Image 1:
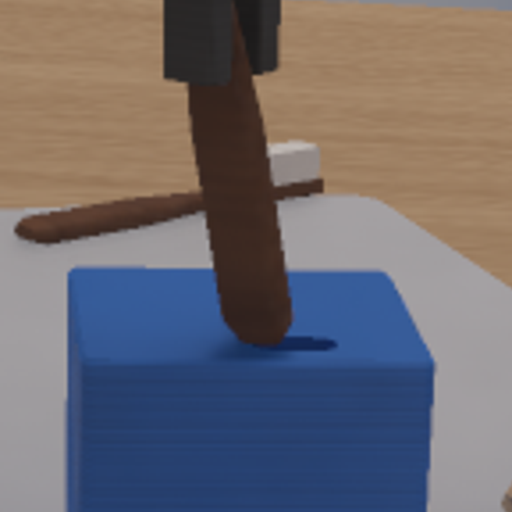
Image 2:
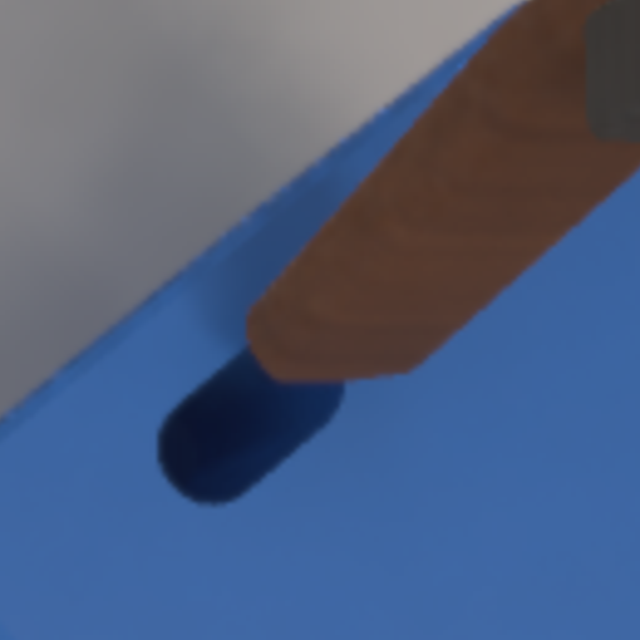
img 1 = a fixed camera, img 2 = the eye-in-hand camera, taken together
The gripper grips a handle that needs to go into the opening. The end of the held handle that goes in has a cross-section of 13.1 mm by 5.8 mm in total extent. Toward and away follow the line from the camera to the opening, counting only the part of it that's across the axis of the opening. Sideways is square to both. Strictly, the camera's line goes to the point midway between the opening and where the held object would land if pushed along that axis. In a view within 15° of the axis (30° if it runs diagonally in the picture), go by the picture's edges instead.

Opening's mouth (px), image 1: (294, 343)
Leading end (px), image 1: (261, 340)
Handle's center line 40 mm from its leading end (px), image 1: (225, 117)
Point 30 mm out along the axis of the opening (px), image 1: (301, 169)
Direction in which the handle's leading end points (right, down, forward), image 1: [0.09, 0.86, 0.50]
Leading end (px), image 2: (314, 357)
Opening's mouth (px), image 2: (251, 415)
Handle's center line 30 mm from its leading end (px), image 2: (526, 144)
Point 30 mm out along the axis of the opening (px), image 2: (423, 328)
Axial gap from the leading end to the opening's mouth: 0.7 mm
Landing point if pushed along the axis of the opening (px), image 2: (311, 359)
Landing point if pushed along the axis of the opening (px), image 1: (261, 344)

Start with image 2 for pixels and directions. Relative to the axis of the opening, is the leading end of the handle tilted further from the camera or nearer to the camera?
Nearer

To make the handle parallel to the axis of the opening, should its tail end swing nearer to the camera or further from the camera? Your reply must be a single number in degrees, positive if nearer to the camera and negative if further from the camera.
9

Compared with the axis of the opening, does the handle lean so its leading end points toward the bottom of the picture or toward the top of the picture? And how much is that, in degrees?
Down, 9°

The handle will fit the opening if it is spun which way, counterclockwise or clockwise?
counterclockwise

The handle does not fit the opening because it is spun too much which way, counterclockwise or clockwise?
clockwise

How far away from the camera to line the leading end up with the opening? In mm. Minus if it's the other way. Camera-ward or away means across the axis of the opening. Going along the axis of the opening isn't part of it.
-5.6

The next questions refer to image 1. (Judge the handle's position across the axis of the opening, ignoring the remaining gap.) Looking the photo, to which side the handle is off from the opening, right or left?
Left

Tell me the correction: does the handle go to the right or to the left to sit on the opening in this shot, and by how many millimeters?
To the right, 5.7 millimeters
